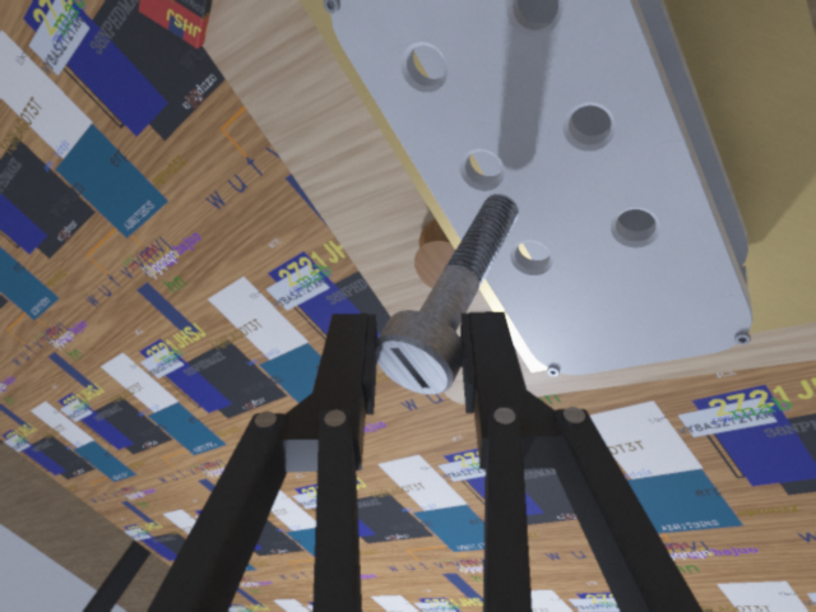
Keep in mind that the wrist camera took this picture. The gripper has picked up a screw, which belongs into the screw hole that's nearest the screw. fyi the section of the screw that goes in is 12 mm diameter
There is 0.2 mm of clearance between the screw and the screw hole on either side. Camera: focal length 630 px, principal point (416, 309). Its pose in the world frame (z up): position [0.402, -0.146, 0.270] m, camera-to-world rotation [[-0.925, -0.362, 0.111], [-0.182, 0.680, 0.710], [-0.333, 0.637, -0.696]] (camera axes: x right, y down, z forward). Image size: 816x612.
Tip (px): (501, 207)
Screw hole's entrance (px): (481, 170)
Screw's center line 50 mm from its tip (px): (439, 317)
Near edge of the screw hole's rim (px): (488, 155)
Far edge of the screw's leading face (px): (495, 219)
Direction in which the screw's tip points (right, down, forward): [0.42, -0.69, 0.59]
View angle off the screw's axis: 42 deg
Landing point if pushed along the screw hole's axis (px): (508, 192)
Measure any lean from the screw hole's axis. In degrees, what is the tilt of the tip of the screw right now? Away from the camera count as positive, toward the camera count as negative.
-8°
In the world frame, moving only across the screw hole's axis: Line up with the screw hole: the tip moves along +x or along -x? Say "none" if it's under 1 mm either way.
+x
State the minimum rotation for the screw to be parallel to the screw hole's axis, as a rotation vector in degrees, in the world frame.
[8, -4, 0]
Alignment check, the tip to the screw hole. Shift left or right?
Left
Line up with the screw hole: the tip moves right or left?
Left
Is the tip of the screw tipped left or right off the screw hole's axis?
Right
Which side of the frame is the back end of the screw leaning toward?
Left
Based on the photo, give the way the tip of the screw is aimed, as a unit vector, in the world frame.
[-0.07, -0.13, -0.99]
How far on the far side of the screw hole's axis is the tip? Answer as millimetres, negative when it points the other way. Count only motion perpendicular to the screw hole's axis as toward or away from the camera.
3.0
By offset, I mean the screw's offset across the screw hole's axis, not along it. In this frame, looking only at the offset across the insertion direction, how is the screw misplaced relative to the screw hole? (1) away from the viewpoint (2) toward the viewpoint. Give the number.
1
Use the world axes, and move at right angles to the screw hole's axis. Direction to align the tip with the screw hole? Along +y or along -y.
-y
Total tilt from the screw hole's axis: 9 deg
